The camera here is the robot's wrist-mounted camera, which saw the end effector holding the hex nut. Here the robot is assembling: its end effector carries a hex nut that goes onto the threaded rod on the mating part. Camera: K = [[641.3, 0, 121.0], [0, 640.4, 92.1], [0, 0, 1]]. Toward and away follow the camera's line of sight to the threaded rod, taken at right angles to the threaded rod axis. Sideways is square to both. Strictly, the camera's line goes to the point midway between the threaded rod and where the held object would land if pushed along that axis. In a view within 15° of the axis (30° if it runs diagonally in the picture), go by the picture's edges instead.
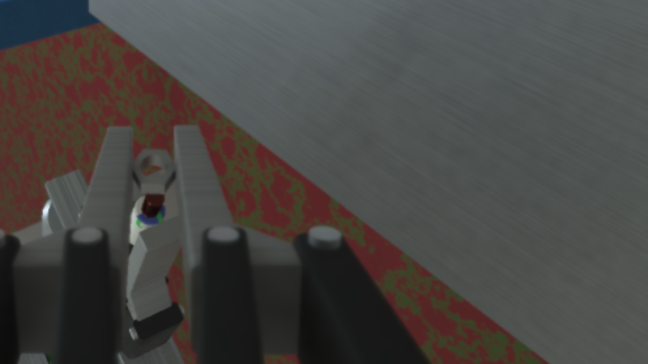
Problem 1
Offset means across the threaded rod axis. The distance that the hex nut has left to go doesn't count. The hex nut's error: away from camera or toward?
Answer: Toward the camera.
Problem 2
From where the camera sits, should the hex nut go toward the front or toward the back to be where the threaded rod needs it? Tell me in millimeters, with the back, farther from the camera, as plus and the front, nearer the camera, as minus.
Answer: +9 mm
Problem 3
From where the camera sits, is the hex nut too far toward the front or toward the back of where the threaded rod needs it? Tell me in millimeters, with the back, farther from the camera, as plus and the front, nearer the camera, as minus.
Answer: -9 mm
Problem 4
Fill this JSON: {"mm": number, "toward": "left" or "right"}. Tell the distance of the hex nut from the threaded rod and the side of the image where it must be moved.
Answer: {"mm": 2, "toward": "right"}
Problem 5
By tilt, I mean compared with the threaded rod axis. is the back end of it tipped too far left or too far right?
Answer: left
